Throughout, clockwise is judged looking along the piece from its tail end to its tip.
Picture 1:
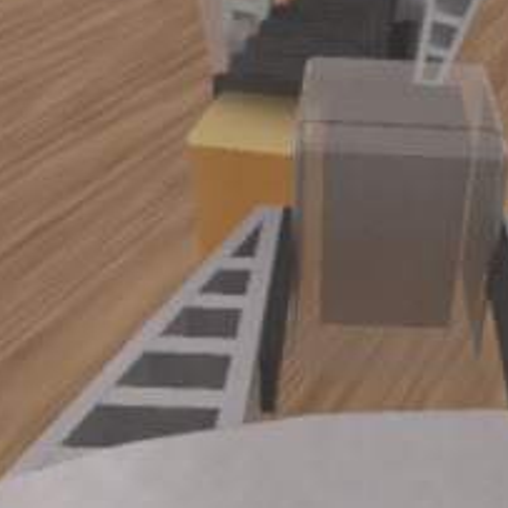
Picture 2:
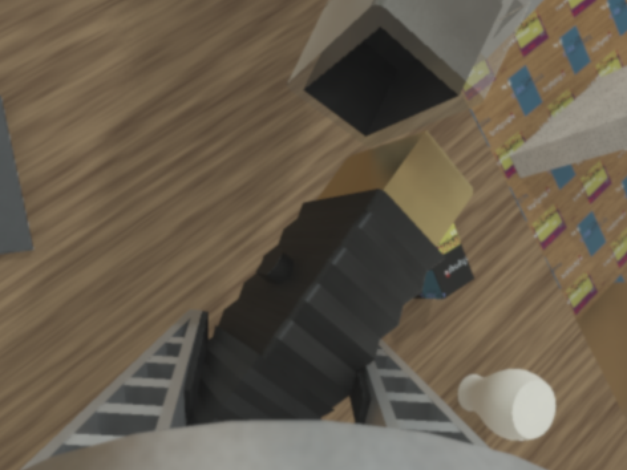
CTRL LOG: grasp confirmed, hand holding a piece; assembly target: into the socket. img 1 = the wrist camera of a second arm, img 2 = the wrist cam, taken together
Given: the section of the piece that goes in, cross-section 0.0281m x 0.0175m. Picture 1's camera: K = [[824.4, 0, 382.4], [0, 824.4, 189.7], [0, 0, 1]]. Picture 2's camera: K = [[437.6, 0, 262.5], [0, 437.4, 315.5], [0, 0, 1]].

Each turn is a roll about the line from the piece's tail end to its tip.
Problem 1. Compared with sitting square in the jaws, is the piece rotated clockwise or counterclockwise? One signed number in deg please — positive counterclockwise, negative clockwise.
-24
